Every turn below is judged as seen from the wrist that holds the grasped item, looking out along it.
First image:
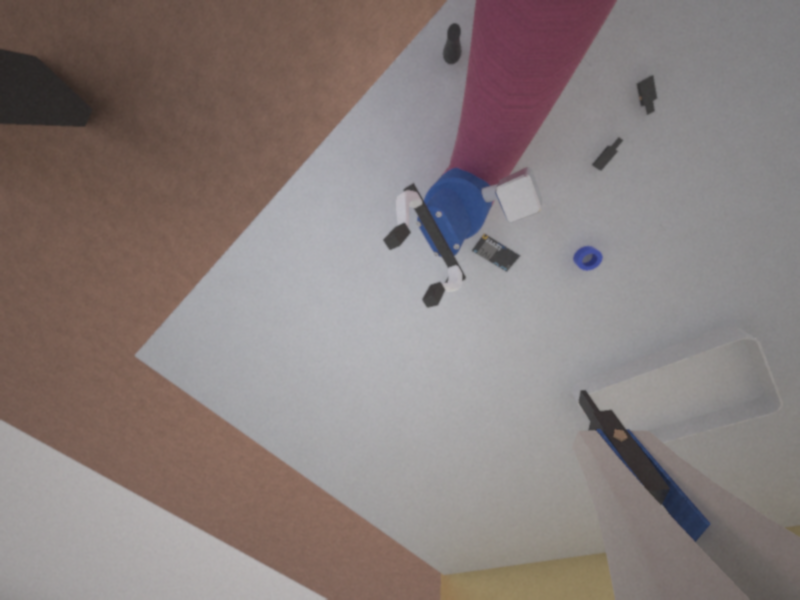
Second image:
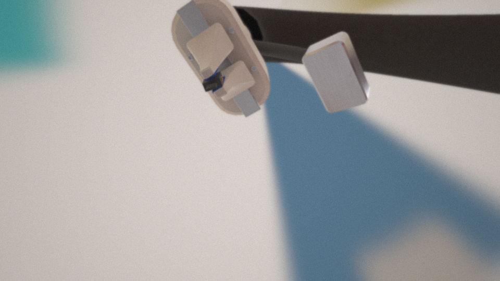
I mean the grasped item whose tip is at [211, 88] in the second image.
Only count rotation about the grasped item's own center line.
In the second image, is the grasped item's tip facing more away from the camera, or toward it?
Toward
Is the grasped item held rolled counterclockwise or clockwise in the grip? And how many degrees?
Counterclockwise, 11 degrees
